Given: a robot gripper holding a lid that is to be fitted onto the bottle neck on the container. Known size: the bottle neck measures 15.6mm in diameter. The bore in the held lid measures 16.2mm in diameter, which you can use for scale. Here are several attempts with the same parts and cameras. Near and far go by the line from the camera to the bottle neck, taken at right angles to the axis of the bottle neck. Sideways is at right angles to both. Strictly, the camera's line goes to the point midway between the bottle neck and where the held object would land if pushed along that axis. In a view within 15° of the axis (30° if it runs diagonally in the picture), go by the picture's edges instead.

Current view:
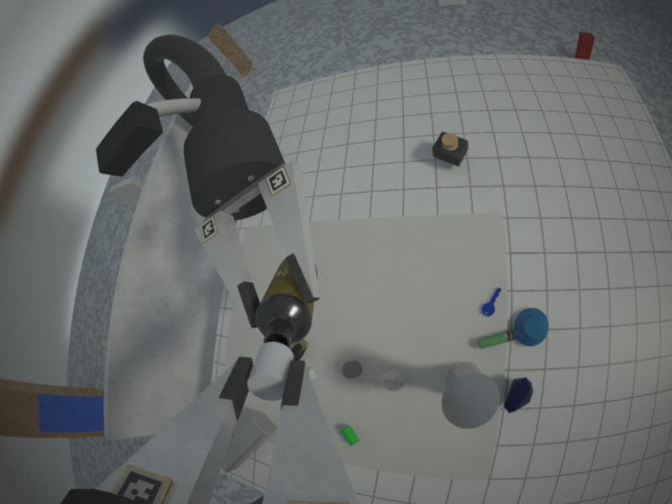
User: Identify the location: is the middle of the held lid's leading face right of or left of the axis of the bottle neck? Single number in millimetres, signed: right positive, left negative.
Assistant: 1.5

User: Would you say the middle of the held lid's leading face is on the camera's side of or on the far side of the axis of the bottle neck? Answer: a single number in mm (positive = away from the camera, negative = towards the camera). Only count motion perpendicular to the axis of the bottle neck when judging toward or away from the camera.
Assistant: -1.3

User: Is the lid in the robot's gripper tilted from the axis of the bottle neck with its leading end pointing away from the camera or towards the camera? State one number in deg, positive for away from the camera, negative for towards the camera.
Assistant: -5
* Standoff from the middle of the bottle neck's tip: 13.0 mm

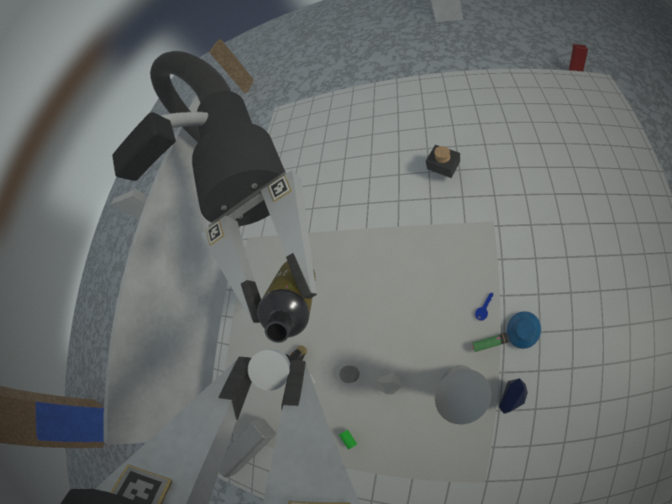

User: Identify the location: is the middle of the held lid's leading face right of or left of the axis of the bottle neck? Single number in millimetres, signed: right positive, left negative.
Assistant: 4.0

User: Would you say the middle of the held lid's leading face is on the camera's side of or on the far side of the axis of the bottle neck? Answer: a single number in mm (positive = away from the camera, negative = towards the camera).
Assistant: 3.9

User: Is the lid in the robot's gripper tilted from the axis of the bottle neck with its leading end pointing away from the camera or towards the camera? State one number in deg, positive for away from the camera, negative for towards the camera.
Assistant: 32
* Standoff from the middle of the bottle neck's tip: 29.6 mm

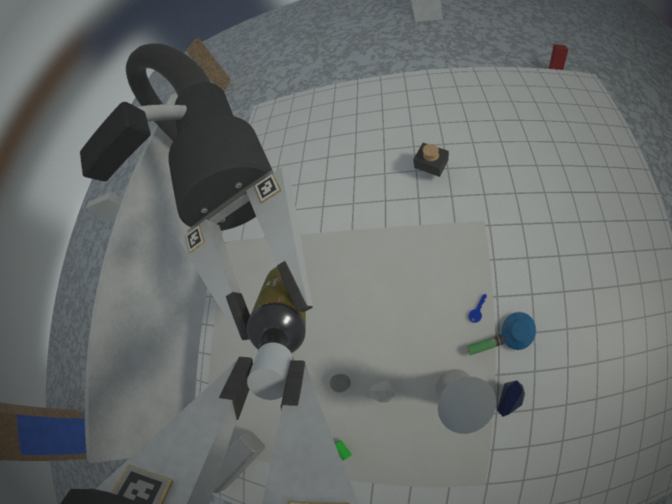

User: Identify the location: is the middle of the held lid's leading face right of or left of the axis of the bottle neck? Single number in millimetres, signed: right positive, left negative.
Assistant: 1.9

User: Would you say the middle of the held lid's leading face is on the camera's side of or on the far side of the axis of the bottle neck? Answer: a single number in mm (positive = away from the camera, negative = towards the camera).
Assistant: 0.1
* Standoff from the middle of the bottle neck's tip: 3.0 mm
